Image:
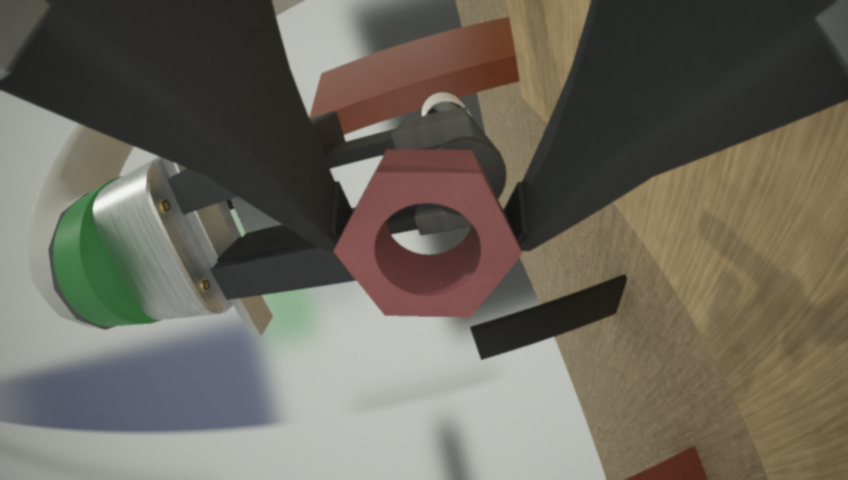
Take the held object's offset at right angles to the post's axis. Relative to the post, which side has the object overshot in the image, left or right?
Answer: Left
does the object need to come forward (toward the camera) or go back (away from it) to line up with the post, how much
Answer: forward, 9 mm
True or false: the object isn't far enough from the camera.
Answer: False
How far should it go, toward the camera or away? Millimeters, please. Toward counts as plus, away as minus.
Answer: +9 mm
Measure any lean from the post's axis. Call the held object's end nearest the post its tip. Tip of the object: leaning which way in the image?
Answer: Right
